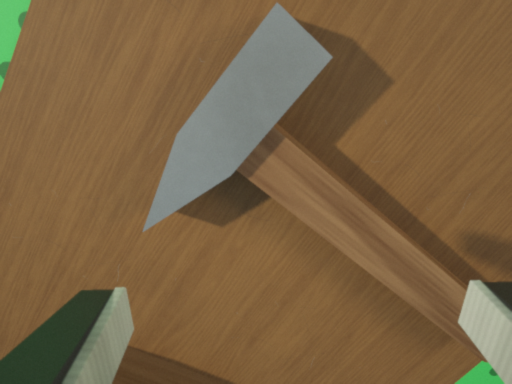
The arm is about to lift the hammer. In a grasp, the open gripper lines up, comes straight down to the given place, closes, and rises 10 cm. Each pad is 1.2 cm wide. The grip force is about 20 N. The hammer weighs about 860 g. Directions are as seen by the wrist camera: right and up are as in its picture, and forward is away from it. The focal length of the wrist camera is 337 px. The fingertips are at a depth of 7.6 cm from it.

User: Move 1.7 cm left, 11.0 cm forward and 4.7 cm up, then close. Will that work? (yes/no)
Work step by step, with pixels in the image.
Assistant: Open fingertips: (175, 153) and (310, 151)
Their height above the table: 0.6 cm
Way in: a finger hits the hammer at (163, 171).
Answer: no

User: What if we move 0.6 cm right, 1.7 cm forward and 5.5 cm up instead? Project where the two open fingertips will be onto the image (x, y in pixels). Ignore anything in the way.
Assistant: (174, 87) and (444, 83)

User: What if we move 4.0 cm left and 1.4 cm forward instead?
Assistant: (0, 289) and (281, 283)

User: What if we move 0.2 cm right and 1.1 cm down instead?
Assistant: (141, 358) and (473, 350)

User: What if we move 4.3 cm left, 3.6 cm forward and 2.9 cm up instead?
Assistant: (40, 182) and (266, 179)

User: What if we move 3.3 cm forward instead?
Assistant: (169, 272) and (399, 267)
